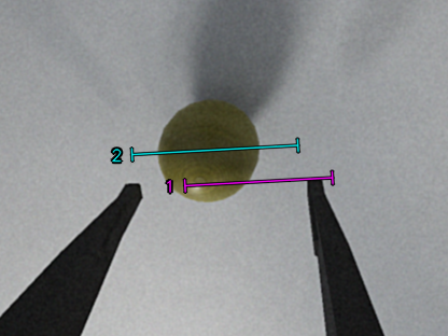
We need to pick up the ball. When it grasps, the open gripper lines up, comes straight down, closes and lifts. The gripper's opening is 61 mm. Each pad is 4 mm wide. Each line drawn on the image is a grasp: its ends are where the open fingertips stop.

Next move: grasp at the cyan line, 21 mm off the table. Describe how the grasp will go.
It's held firmly, and lifts cleanly.
